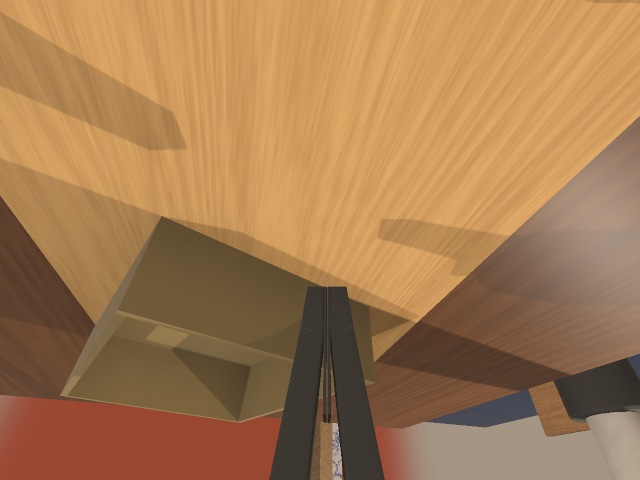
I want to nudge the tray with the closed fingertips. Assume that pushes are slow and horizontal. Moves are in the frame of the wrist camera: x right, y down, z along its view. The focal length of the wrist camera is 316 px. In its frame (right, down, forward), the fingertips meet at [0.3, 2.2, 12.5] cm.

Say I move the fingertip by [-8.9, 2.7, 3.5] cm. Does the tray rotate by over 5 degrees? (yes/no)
yes

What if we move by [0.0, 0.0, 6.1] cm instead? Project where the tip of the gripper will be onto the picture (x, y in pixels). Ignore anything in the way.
[324, 277]

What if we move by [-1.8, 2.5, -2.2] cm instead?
[272, 385]
